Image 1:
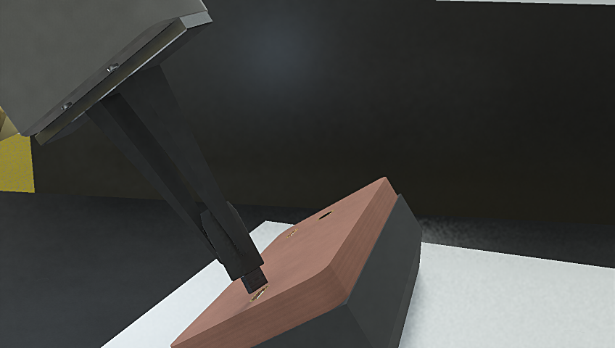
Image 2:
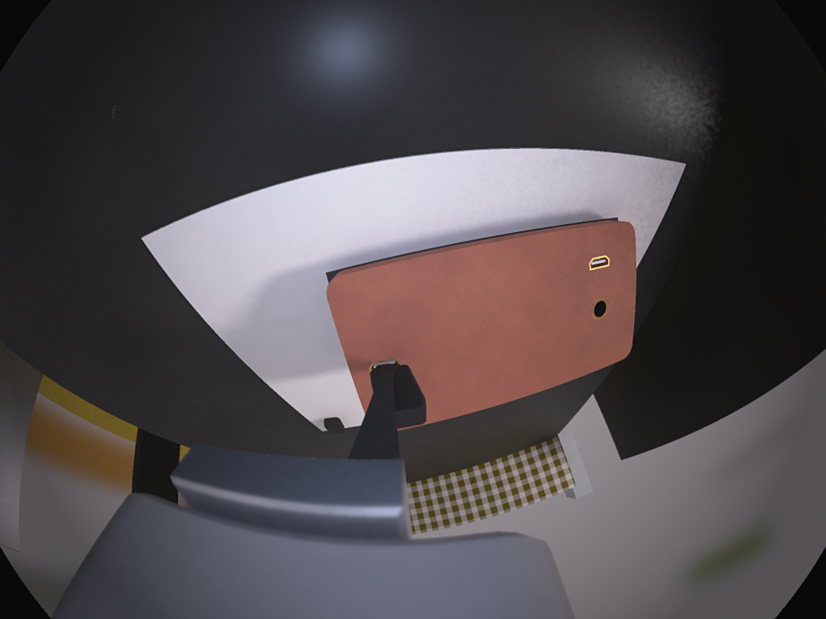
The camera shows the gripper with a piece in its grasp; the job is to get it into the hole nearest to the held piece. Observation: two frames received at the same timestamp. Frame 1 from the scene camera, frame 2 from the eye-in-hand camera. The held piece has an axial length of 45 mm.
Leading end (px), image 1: (257, 289)
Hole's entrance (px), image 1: (258, 294)
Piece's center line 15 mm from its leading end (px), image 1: (242, 261)
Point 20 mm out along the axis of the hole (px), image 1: (237, 258)
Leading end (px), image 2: (387, 367)
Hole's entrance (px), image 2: (384, 366)
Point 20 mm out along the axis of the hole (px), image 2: (385, 386)
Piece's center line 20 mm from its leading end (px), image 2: (394, 386)
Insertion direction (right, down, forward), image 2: [-0.10, -0.29, 0.95]
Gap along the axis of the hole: 2.2 mm
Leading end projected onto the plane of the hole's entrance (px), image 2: (387, 365)
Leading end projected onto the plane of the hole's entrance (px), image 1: (259, 292)
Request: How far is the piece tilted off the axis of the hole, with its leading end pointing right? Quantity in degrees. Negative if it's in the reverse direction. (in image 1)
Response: -3.7
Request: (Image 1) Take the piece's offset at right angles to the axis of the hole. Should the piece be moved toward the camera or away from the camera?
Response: toward the camera
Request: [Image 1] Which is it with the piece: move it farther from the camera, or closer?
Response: Move it closer to the camera, 1.2 mm.
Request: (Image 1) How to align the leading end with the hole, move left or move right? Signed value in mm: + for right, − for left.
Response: -0.7
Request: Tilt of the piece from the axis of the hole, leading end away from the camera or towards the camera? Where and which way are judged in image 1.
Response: Towards
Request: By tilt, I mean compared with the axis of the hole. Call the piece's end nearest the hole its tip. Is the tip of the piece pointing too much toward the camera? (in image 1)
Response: Yes
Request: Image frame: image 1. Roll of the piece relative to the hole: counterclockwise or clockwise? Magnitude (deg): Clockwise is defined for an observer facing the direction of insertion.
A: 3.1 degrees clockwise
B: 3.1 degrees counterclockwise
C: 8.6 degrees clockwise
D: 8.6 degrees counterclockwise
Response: C
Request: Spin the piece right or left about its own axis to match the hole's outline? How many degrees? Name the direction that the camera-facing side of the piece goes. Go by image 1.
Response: 8.6 degrees right
